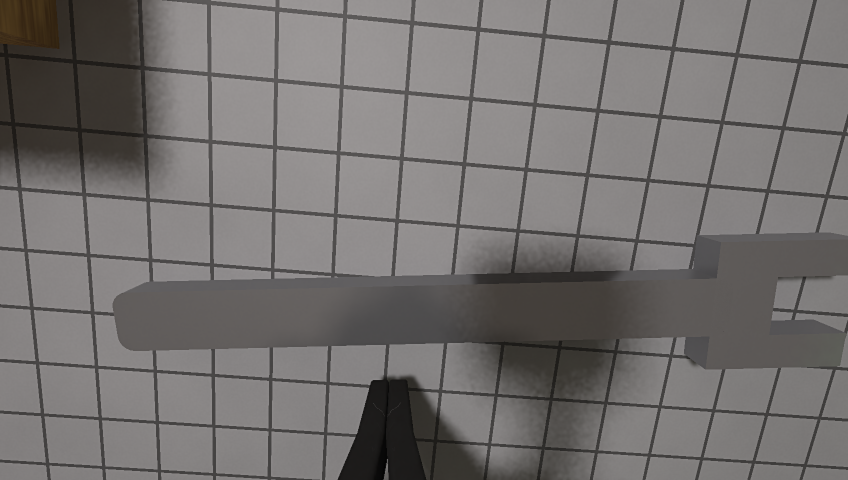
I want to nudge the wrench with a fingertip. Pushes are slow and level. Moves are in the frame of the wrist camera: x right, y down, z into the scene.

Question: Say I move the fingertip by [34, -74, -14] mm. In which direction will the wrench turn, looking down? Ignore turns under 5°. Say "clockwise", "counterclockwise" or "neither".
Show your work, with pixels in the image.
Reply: The push goes from [390, 396] to [505, 156].
In the image, it goes mostly up.
The center of mass is at [517, 306].
The push's line passes left of the center of mass.
Pushing up, left of the center of mass, turns it clockwise.
Answer: clockwise

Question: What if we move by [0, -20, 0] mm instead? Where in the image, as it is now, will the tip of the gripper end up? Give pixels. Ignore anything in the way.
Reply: [390, 334]
